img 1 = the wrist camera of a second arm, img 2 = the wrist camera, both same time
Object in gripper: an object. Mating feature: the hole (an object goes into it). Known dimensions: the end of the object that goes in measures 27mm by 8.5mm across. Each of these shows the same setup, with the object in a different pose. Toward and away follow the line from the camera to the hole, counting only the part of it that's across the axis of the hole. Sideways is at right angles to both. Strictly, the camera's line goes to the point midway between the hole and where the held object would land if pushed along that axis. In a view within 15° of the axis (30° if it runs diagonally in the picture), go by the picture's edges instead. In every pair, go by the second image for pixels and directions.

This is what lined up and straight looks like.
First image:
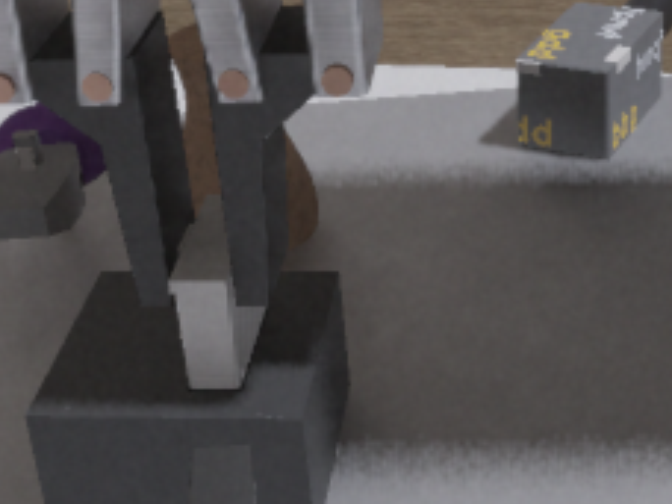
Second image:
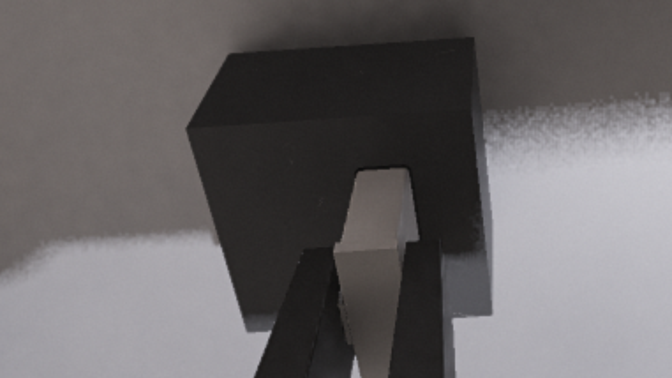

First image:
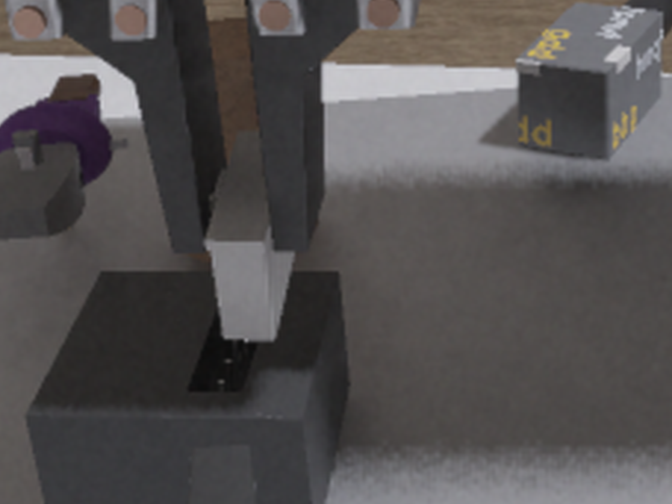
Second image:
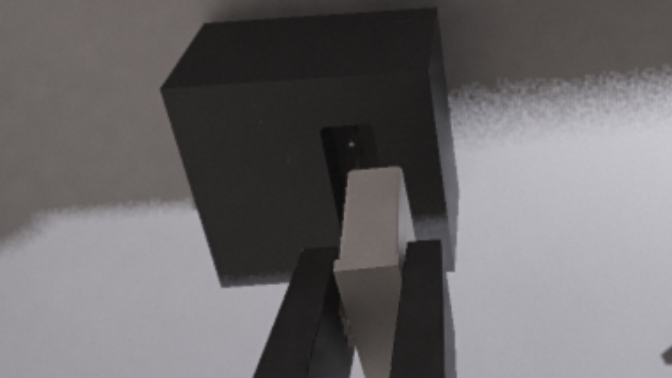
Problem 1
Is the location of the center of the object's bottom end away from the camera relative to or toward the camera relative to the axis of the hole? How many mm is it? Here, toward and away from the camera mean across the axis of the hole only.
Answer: Toward, 3 mm
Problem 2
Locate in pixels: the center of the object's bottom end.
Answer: (387, 224)
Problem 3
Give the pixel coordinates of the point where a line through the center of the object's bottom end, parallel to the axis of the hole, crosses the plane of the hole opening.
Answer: (393, 184)
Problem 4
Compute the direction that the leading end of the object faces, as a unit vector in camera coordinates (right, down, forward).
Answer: [-0.09, -0.62, 0.78]

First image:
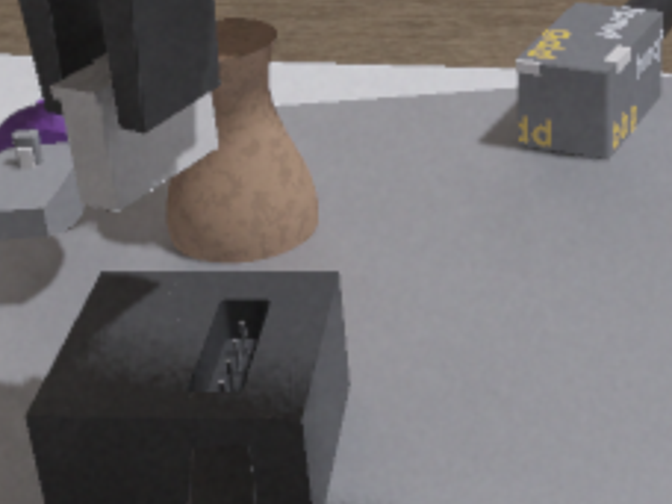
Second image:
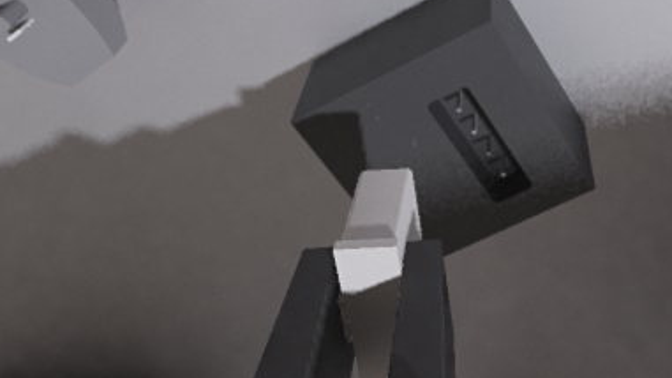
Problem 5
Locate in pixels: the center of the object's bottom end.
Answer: (396, 234)
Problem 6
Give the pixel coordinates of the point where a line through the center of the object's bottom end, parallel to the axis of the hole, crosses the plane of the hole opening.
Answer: (410, 142)
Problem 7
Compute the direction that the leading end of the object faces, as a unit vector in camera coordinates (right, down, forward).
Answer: [-0.02, -0.47, 0.88]

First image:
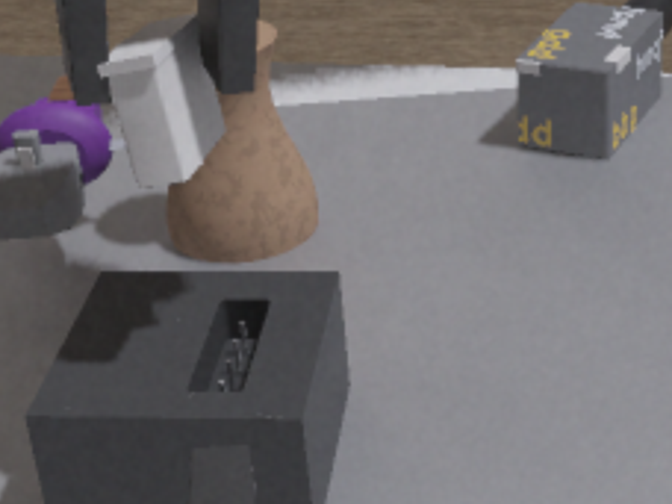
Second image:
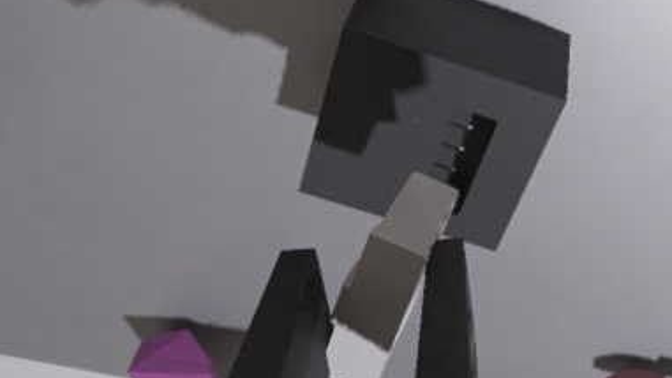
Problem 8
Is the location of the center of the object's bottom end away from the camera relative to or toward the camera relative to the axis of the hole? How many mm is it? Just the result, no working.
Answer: Toward, 8 mm
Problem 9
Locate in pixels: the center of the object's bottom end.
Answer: (412, 241)
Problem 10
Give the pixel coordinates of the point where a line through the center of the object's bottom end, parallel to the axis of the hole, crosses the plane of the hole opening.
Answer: (440, 130)
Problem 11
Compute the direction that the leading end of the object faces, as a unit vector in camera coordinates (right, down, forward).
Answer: [0.17, -0.37, 0.91]

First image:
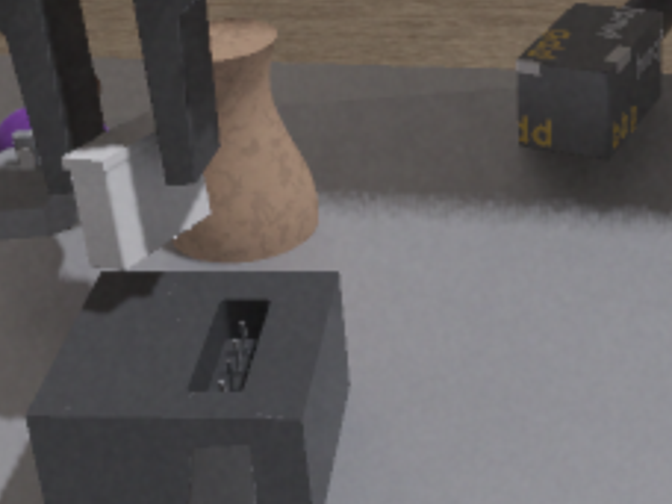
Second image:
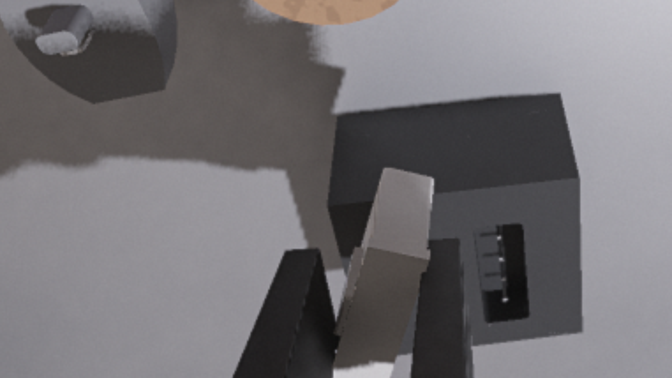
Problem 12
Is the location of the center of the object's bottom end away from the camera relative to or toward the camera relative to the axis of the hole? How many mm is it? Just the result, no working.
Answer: Toward, 21 mm
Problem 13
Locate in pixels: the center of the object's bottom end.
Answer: (390, 233)
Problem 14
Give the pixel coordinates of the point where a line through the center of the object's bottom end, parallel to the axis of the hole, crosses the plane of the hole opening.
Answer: (391, 203)
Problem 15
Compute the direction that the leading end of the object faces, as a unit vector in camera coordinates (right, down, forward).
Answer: [-0.04, -0.49, 0.87]

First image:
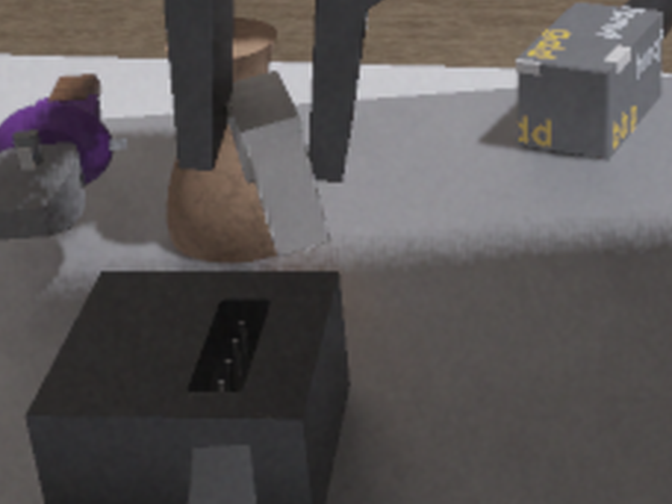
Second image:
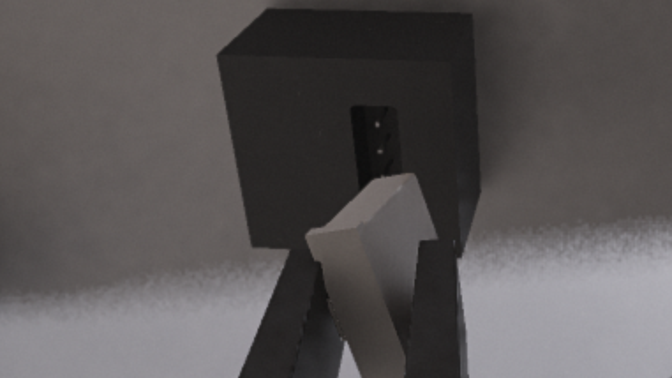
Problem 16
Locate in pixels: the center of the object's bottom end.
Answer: (418, 246)
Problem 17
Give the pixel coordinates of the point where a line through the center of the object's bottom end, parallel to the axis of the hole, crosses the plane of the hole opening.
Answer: (446, 173)
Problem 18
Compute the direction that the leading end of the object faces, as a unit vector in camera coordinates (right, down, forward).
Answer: [0.28, -0.32, 0.91]
